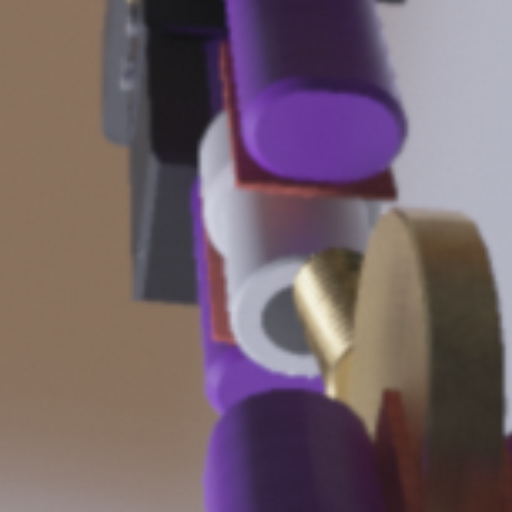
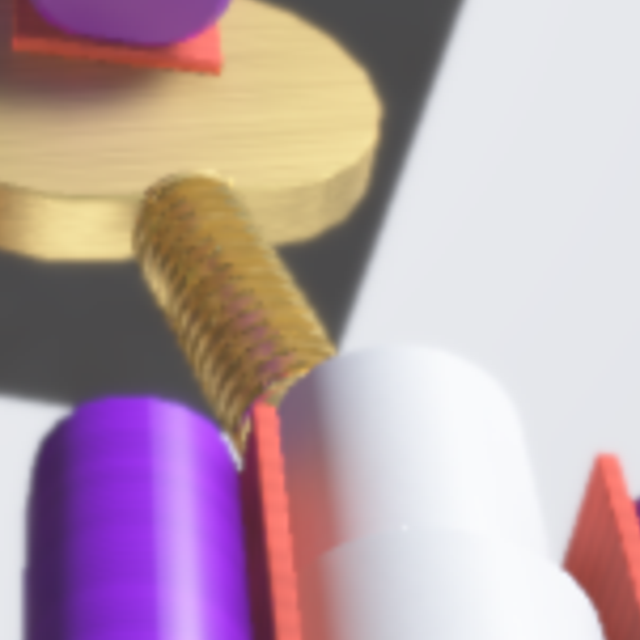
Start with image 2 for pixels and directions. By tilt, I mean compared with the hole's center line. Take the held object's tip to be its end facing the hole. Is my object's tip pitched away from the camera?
Yes.
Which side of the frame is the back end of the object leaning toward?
Left
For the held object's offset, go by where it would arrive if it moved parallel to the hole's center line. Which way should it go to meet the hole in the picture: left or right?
Right
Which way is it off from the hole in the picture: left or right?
Left
